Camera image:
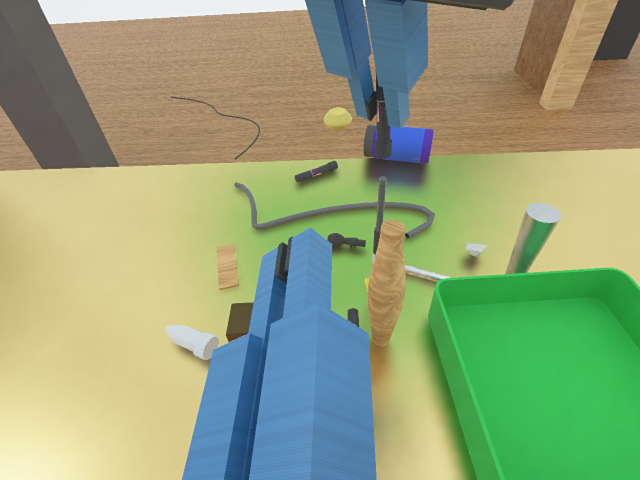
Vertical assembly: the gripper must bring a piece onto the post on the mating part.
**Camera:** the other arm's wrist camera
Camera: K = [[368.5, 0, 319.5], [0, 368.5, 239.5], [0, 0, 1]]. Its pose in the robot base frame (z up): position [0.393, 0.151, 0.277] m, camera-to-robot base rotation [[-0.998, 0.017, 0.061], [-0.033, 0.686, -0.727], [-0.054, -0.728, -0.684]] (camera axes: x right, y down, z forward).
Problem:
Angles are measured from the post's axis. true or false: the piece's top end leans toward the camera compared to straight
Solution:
false
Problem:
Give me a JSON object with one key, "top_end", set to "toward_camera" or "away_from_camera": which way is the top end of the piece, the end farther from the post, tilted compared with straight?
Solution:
{"top_end": "away_from_camera"}
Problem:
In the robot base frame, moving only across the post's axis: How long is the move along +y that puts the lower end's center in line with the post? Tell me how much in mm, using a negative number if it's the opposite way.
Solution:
13
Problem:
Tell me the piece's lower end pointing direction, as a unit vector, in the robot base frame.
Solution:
[-0.05, 0.15, -0.99]
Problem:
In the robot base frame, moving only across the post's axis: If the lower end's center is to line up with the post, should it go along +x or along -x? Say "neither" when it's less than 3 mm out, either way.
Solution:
neither
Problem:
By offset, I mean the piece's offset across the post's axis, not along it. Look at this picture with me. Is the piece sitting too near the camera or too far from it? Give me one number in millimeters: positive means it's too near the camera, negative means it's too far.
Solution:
-13 mm
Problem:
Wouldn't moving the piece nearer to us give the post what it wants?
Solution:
Yes
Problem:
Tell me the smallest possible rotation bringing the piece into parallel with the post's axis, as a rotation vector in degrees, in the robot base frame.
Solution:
[-9, -3, 0]
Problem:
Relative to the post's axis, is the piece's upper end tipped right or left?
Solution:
left
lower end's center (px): [383, 155]
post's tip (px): [382, 178]
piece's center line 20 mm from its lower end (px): [383, 127]
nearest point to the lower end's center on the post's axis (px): [383, 164]
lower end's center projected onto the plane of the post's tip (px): [382, 168]
